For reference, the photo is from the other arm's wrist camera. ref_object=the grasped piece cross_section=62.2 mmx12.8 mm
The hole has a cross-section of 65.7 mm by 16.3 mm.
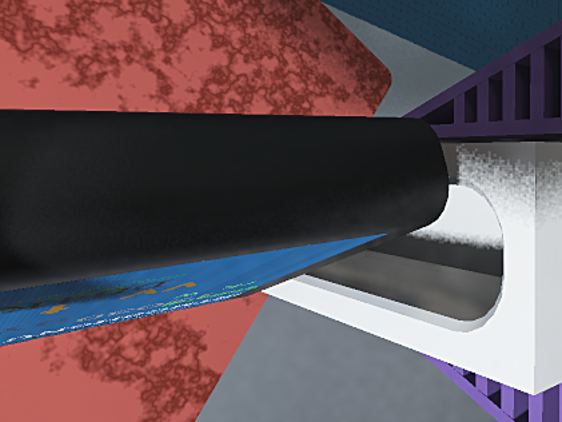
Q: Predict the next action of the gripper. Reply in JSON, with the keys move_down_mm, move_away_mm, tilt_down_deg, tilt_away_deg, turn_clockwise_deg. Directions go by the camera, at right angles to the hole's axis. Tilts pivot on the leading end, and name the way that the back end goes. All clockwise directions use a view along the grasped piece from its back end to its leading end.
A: {"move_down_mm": 1.2, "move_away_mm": 0.2, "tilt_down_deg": -2, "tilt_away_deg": -1, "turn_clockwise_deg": 19}
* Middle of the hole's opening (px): (331, 232)
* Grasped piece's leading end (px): (310, 226)
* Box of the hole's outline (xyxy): [238, 175, 496, 319]
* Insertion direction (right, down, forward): [0.74, 0.00, 0.68]
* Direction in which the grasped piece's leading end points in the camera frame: [0.75, -0.03, 0.66]
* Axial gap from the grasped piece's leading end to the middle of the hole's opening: 3.7 mm
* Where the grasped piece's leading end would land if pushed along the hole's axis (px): (331, 224)
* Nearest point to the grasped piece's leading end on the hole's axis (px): (310, 234)
